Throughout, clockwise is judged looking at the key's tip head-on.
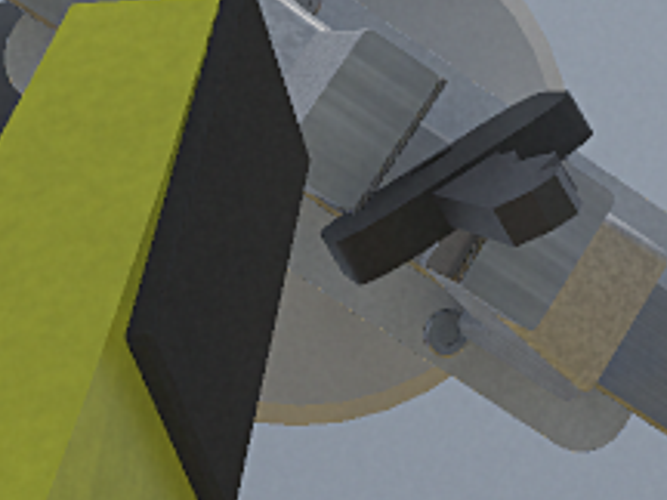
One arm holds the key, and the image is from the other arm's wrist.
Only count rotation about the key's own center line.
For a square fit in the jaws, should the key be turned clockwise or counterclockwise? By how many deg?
counterclockwise, 25°
